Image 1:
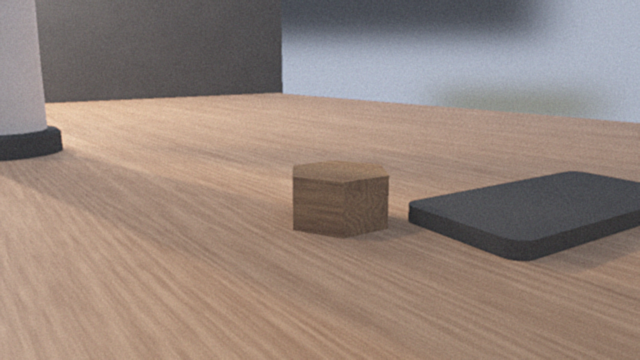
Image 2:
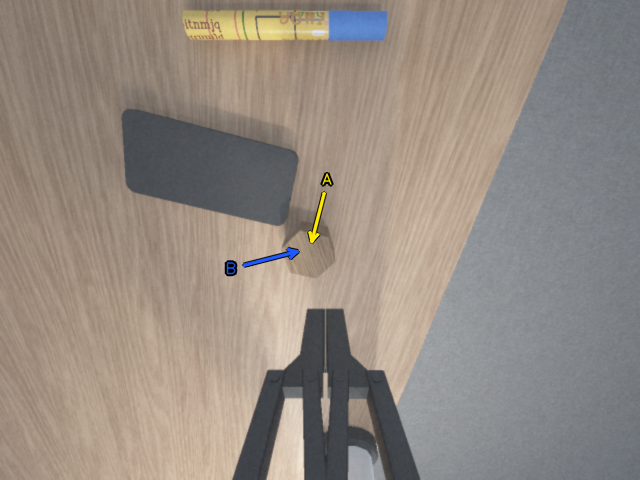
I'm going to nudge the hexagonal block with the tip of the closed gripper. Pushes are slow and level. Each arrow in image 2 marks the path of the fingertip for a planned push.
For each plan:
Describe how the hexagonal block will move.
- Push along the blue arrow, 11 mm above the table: It slides along with almost no turn.
